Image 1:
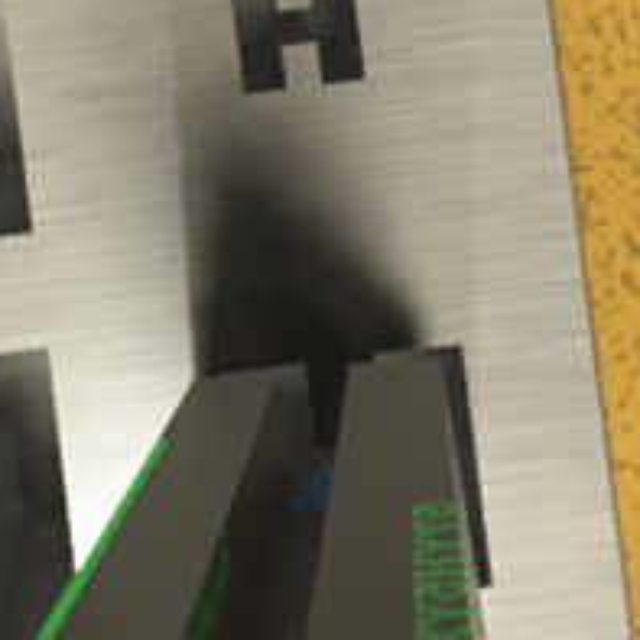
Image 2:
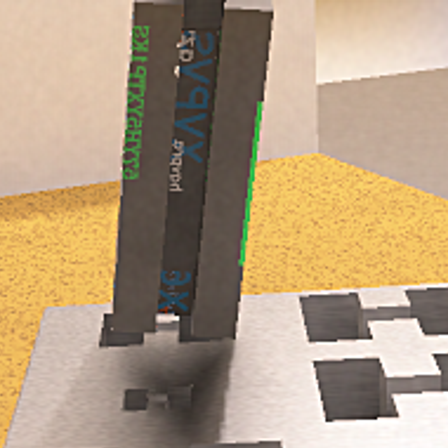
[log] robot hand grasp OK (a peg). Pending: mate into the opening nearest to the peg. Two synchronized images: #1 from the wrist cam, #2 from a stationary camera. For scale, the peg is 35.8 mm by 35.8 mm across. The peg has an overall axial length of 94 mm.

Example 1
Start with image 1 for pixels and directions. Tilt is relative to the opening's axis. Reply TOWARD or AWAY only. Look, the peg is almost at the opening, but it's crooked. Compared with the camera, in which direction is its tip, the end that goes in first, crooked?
AWAY

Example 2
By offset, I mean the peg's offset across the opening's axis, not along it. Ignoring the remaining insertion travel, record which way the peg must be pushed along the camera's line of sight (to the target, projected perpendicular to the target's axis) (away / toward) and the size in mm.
Away, 1.1 mm

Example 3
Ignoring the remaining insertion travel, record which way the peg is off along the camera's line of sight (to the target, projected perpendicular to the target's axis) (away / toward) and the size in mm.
Toward, 1.1 mm

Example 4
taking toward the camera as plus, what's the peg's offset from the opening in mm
+1.1 mm

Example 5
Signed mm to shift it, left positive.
-3.6 mm

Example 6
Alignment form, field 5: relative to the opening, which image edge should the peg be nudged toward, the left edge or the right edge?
Right edge

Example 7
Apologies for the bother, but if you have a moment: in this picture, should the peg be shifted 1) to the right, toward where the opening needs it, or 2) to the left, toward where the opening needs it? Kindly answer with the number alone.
1

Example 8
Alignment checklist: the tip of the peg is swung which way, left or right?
right

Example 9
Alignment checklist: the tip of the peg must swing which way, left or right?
left
